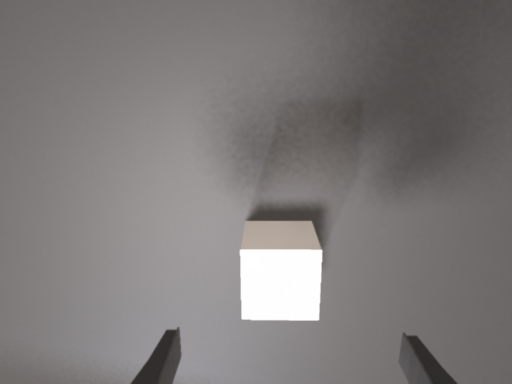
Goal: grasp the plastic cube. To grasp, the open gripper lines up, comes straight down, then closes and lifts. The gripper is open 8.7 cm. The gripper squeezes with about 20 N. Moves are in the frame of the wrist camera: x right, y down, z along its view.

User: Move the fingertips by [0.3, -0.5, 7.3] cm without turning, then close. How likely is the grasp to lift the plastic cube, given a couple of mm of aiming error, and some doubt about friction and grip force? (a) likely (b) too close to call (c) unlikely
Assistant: b

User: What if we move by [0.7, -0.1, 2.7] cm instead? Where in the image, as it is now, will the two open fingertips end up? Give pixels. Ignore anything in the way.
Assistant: [207, 314] and [390, 318]

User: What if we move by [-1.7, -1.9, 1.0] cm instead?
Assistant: [145, 287] and [349, 292]
